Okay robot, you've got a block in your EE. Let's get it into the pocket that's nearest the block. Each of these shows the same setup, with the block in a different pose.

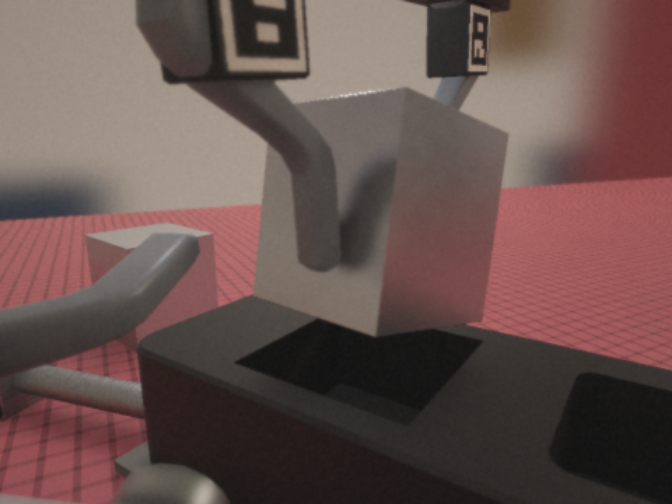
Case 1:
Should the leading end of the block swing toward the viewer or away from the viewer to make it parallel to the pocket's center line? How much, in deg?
10° away
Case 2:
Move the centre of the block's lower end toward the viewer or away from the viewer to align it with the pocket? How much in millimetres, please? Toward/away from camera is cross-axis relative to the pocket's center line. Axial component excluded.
2 mm toward
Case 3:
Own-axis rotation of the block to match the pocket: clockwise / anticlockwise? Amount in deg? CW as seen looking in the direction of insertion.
12° anticlockwise
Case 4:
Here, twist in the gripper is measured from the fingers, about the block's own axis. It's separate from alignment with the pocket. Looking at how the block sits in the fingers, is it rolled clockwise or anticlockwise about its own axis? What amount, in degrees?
12° clockwise
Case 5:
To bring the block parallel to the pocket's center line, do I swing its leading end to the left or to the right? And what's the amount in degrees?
6° right
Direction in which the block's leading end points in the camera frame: [-0.11, 0.99, 0.09]

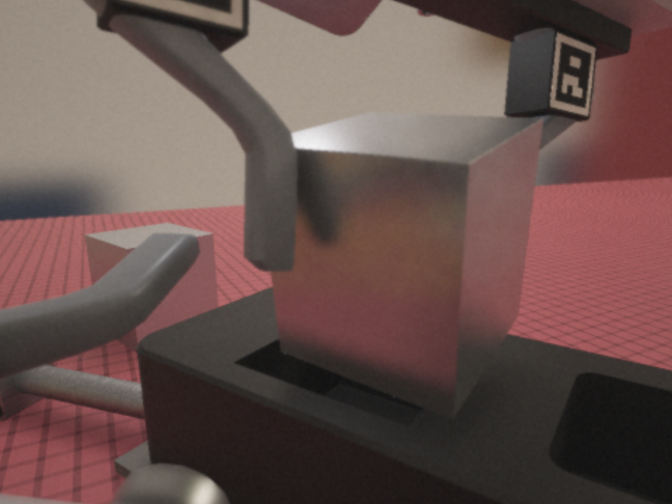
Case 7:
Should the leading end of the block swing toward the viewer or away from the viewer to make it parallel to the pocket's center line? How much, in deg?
10° toward
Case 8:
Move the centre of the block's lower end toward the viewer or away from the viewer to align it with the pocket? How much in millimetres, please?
5 mm away
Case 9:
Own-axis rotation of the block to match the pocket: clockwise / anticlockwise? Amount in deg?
1° anticlockwise
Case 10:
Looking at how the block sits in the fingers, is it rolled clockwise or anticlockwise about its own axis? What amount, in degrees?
23° anticlockwise
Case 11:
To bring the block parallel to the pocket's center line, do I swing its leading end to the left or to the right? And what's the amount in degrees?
2° left
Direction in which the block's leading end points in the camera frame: [0.05, 0.90, 0.43]

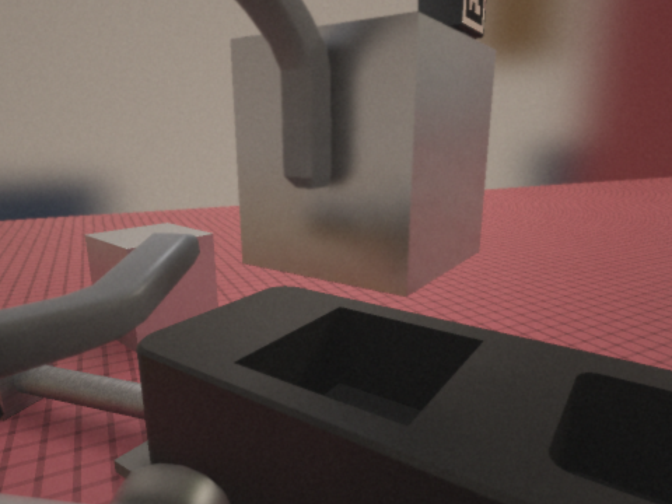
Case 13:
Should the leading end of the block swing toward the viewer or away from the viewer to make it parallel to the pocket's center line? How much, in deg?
0°
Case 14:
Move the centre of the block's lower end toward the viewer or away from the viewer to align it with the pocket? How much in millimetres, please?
0 mm
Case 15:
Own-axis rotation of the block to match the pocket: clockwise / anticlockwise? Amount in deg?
0°
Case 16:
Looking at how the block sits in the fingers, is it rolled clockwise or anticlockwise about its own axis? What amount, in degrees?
0°
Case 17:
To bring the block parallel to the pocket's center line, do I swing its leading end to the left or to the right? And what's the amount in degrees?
0°
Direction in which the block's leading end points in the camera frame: [0.00, 0.96, 0.27]

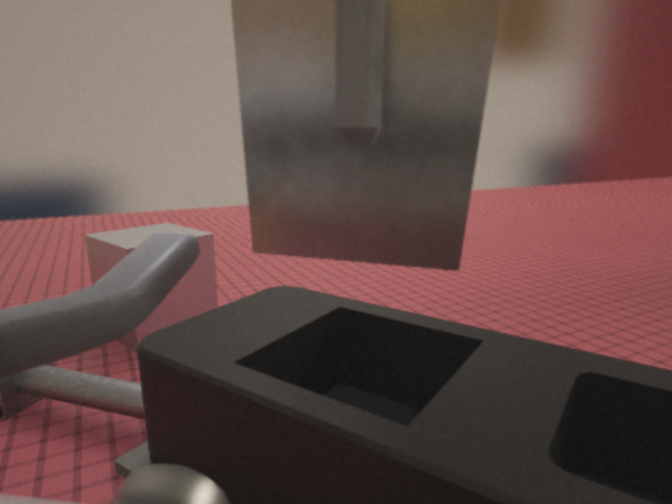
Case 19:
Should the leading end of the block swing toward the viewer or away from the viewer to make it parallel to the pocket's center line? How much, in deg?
14° toward
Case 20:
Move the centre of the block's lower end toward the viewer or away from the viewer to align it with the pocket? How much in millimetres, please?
1 mm toward
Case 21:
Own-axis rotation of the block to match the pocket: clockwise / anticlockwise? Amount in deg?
25° clockwise
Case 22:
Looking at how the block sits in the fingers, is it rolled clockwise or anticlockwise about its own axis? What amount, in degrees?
0°
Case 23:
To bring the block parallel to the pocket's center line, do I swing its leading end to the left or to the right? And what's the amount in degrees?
1° right
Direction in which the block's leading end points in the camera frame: [-0.01, 0.87, 0.49]

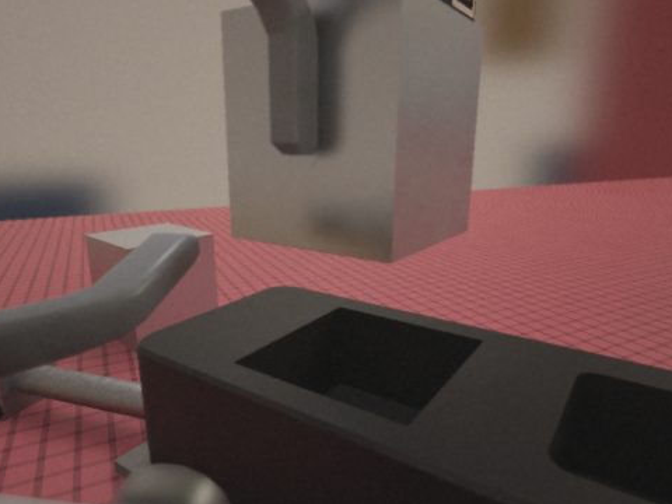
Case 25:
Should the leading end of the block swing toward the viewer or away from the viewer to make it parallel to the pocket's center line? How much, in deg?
1° away
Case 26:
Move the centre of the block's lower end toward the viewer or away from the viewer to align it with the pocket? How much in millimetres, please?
2 mm toward
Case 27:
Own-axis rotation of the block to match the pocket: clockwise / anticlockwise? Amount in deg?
0°
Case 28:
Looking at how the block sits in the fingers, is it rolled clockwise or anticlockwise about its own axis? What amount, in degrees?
0°
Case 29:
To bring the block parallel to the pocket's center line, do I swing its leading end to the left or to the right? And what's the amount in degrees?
1° right
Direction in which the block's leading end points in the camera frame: [-0.01, 0.97, 0.25]

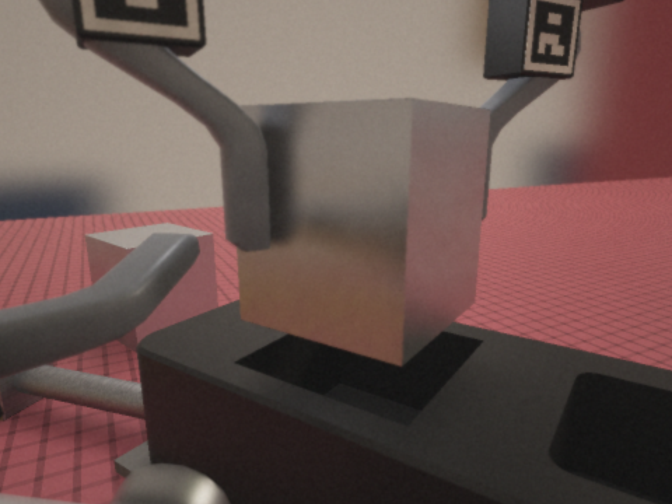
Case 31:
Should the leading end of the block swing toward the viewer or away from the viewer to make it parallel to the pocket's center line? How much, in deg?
0°
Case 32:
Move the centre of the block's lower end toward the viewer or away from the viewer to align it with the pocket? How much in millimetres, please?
2 mm away
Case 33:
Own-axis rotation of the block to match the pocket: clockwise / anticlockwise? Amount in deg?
0°
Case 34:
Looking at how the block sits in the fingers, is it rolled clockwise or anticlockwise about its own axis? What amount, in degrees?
28° anticlockwise
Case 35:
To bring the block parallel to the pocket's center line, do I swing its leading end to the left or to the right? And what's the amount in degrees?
0°
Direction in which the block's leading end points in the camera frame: [0.00, 0.96, 0.26]
